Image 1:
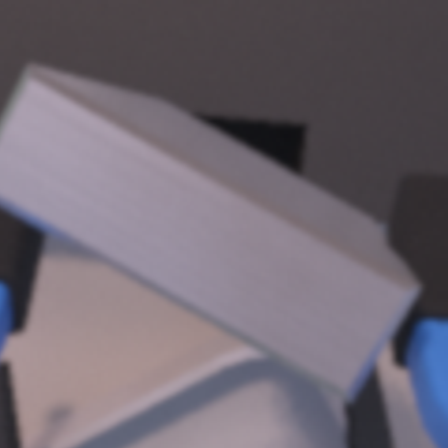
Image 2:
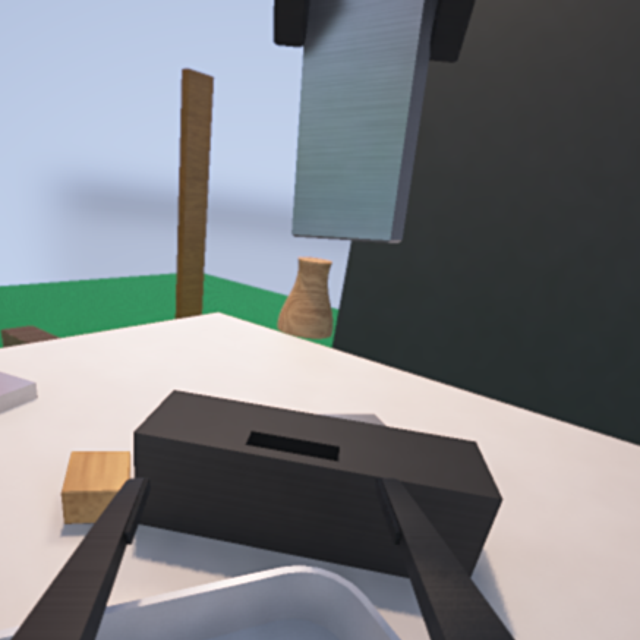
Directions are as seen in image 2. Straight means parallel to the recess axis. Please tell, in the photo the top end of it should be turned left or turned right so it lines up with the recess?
right

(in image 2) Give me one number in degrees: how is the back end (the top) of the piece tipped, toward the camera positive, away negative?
-3°

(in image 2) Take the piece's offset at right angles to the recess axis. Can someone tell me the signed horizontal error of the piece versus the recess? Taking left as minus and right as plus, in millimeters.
+5.4 mm

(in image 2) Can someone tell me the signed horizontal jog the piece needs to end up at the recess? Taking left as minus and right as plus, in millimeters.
-5.4 mm
